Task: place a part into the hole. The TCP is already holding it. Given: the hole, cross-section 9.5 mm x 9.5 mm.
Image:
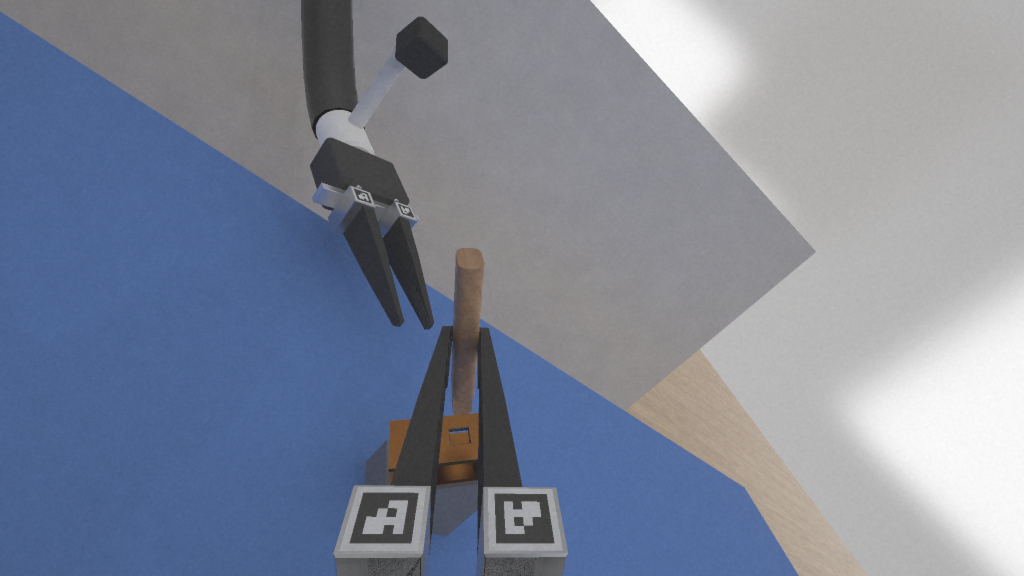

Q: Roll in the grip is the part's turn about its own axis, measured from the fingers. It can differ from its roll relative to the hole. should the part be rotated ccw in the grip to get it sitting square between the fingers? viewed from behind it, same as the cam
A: no
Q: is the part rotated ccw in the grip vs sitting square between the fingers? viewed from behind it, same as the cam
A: yes
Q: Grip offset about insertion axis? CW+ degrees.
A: -9°
